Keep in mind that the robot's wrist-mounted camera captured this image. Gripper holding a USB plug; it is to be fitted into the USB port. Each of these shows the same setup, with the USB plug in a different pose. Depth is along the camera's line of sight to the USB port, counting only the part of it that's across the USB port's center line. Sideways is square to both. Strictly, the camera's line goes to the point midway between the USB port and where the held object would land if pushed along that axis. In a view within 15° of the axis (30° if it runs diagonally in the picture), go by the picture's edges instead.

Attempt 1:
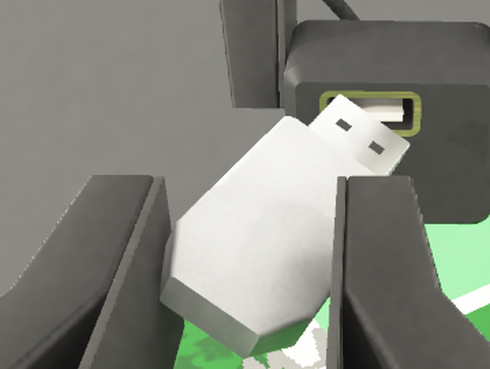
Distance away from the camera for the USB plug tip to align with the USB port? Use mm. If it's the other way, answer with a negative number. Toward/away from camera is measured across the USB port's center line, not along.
2

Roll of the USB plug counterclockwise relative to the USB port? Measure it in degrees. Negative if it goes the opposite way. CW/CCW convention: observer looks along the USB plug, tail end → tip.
-27

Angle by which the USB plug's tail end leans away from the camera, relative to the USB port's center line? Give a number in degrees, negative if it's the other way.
-1
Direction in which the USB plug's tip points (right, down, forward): [0.35, -0.57, 0.75]

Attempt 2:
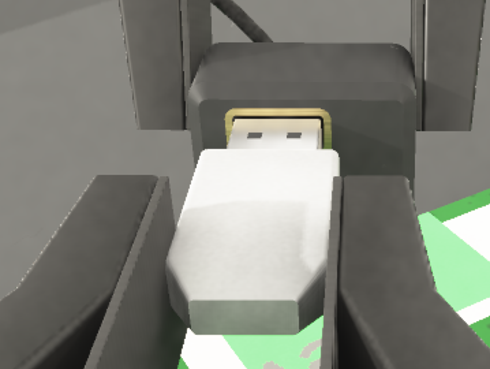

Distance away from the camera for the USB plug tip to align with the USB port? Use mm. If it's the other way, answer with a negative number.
0

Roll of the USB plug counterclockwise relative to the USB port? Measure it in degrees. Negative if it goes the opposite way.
0

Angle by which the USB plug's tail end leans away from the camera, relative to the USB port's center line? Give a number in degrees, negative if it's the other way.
0
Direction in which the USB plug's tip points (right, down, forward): [-0.02, -0.56, 0.83]

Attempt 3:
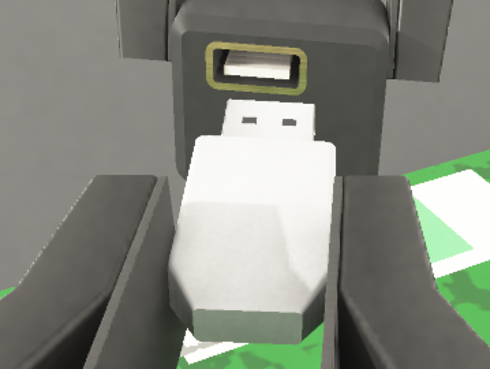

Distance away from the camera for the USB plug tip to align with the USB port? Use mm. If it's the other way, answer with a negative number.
-1

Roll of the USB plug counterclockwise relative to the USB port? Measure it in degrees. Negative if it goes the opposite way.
0

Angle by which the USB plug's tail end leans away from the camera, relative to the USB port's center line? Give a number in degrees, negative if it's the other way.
5
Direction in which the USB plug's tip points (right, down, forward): [-0.05, -0.63, 0.77]

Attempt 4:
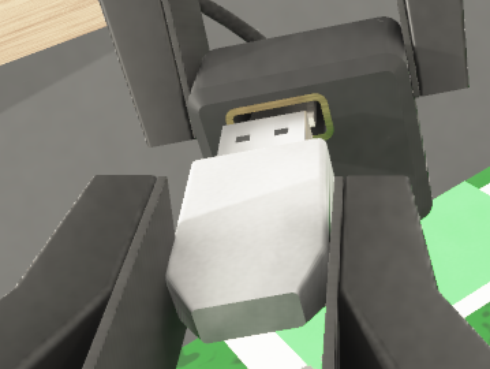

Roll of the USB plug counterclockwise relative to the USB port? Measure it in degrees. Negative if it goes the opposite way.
-1
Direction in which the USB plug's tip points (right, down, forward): [-0.07, -0.57, 0.82]

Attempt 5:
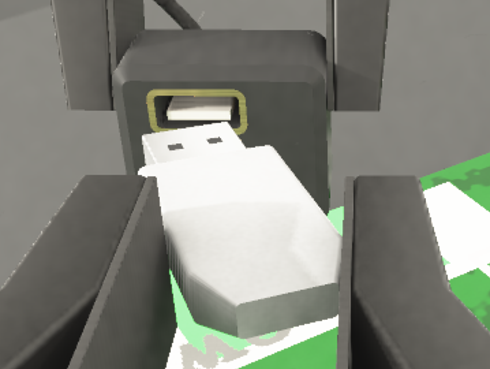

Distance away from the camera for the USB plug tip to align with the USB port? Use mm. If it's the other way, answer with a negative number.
2

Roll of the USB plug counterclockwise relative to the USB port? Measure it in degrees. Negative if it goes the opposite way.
0

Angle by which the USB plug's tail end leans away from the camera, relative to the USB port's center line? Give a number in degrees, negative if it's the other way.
-10
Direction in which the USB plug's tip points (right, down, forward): [-0.40, -0.51, 0.76]
